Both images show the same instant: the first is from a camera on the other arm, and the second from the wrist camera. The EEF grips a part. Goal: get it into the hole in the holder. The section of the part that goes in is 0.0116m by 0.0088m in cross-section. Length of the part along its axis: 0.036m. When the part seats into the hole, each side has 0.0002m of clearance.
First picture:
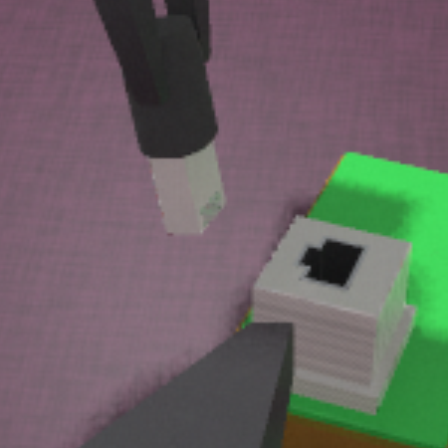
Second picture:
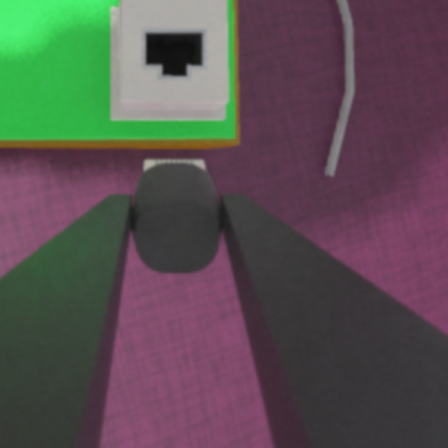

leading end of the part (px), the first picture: (197, 219)
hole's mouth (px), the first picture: (335, 262)
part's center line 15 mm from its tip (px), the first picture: (180, 142)
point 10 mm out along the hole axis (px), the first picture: (338, 215)
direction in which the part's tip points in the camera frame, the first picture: [0.14, 0.89, 0.44]
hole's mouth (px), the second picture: (174, 48)
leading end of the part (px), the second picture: (174, 175)
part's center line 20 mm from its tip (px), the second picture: (175, 204)
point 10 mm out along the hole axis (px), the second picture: (179, 38)
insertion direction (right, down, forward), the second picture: [-0.08, 0.07, 0.99]
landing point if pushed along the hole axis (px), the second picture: (173, 175)
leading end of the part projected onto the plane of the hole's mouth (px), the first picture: (197, 227)

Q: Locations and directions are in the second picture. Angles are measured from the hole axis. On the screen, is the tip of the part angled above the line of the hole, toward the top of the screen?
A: Yes

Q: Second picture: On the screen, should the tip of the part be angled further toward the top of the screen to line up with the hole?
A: No

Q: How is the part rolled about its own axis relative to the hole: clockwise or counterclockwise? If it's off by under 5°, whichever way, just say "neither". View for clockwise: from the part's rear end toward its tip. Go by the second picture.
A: neither

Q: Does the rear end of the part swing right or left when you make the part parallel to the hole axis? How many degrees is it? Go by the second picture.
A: 4° right

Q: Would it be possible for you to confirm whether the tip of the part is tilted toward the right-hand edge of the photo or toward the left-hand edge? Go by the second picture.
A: It is tilted toward the right-hand edge.

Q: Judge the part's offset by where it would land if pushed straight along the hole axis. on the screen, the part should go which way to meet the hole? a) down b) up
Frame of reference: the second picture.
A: b

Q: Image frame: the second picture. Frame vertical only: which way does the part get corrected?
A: Toward the top

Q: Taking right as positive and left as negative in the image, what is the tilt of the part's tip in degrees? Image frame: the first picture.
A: 12°

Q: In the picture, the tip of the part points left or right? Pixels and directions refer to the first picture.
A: right
